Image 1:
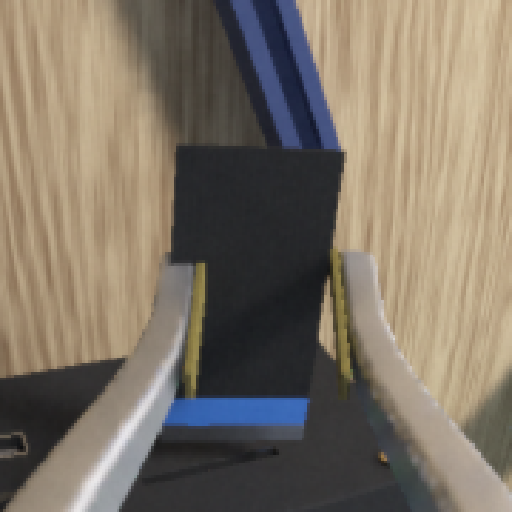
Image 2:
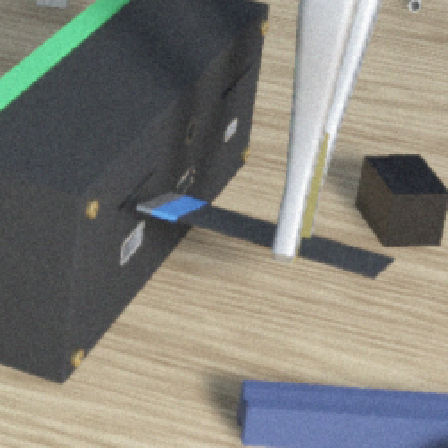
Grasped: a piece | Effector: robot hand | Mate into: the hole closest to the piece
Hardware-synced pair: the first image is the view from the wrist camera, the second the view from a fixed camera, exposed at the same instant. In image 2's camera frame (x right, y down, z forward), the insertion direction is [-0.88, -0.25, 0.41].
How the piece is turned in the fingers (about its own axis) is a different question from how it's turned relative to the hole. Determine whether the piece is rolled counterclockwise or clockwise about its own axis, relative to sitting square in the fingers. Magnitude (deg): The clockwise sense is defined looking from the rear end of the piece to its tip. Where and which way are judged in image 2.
counterclockwise, 8°
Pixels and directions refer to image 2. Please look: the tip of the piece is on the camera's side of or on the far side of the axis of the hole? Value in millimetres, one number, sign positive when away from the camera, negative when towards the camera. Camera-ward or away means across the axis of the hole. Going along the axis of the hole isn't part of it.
-3.2
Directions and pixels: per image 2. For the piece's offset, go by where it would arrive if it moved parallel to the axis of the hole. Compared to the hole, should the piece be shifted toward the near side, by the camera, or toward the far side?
Toward the far side, 3.2 mm.
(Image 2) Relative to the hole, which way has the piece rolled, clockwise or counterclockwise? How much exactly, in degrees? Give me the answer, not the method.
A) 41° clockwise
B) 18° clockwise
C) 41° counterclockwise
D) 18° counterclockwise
B
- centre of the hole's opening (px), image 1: (211, 465)
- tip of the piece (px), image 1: (231, 439)
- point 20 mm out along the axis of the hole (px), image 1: (219, 384)
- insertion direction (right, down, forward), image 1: [-0.09, 0.88, 0.47]
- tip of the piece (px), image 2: (154, 200)
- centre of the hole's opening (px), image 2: (138, 188)
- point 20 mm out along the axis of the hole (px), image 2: (212, 209)
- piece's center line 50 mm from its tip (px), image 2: (348, 257)
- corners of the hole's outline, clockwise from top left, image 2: (158, 164), (157, 170), (117, 214), (118, 207)
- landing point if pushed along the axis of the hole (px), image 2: (132, 194)
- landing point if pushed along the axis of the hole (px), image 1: (229, 461)
